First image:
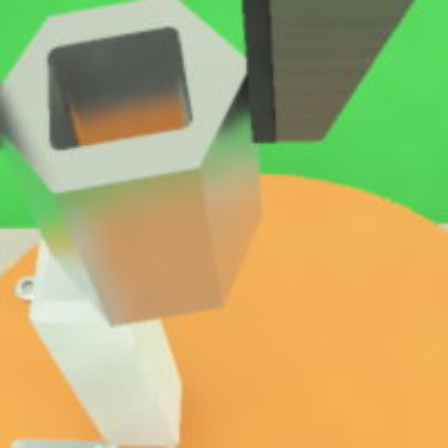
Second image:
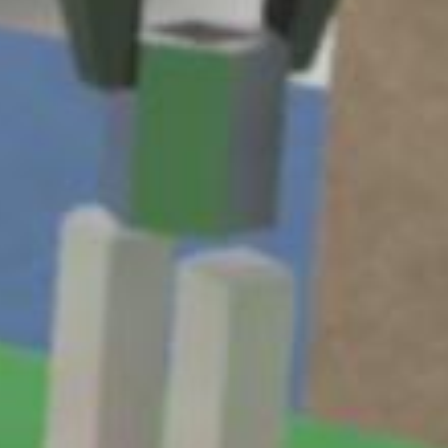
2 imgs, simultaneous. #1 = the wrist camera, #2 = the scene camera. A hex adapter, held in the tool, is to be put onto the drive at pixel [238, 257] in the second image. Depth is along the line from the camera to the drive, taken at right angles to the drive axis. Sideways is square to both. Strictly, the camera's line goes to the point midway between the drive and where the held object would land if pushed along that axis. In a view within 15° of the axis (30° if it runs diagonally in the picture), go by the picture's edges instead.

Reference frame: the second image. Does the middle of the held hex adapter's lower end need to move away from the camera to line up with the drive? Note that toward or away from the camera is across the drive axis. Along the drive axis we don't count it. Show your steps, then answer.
The second image: leading end at (186,218), drive at (238,257)
The first image: leading end at (155,235), drive at (78,270)
Let g be the gap along the axis, d the offset away from the second image's camera, and s the offset to the right in the second image
s ≈ -7.9 mm
In the second image it looks 4.9 mm out along the axis: 0.97 g + 0.25 d = 4.9
In the first image it looks 10.0 mm across the axis (right is positive): -0.93 d - 0.38 s = 10.0
Solving: g = 7.0 mm, d = -7.5 mm
So: Yes
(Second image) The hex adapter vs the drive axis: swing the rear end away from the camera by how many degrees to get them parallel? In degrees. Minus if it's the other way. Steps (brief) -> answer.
If it were straight, the hex adapter would be seen about 76° from end-on
It's seen about 76° from end-on
Its rear end leans 76 - 76 = 0°
So: 0
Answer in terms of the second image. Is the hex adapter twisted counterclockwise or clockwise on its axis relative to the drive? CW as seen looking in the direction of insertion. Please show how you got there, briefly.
Across its leading end, its midline runs from (127,201) to (247,235)
Matched to the drive, that would run from (138,199) to (236,237)
So it's rolled about 11° counterclockwise
So: Counterclockwise
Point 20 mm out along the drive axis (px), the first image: (38,177)
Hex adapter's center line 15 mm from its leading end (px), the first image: (135,159)
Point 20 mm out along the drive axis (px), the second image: (249,120)
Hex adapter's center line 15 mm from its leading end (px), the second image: (194,113)
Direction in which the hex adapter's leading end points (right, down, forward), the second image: [-0.08, 0.99, 0.10]
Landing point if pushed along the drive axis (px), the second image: (182,266)
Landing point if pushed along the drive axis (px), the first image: (164,264)
